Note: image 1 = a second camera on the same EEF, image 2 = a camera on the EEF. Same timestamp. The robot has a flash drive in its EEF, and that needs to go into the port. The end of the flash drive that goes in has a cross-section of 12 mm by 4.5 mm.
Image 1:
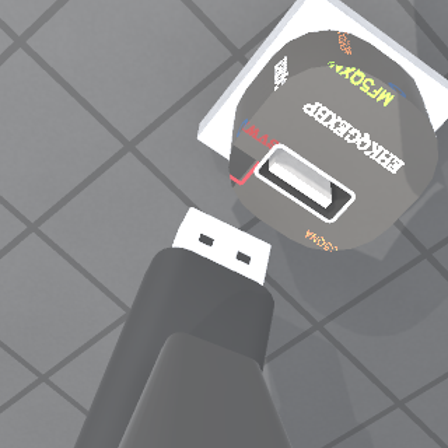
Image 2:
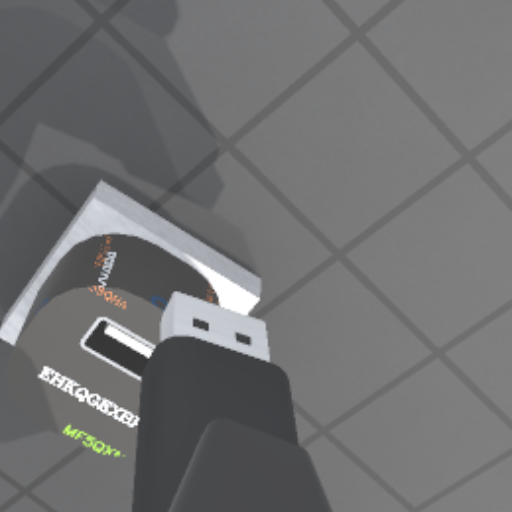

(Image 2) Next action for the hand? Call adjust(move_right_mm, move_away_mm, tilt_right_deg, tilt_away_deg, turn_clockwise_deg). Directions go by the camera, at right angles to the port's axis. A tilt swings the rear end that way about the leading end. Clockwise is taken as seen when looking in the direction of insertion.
adjust(-8.7, 9.3, -6, 2, 11)
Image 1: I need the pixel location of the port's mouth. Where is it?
[305, 184]
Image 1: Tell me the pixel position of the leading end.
[224, 237]
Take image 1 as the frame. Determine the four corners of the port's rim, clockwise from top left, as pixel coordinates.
[278, 145], [353, 196], [330, 220], [256, 172]
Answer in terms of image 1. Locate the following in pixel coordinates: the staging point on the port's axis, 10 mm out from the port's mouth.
[307, 224]
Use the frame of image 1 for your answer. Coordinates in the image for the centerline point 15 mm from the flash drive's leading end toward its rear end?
[204, 306]
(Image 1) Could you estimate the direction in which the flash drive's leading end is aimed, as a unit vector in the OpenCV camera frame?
[0.16, -0.47, 0.87]
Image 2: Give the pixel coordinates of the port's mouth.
[134, 355]
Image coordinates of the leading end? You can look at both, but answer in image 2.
[213, 320]
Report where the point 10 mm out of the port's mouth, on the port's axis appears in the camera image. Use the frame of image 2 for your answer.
[121, 406]
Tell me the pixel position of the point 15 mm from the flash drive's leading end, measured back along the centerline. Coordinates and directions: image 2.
[216, 396]
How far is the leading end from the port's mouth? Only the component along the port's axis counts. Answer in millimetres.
2.3 mm
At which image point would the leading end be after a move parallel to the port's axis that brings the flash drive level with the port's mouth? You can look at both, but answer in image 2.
[215, 309]
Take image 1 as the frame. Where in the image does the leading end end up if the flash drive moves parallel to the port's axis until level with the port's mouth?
[225, 228]
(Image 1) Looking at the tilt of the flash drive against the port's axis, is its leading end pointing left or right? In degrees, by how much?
right, 6°
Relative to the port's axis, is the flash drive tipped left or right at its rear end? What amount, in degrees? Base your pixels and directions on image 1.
left, 6°
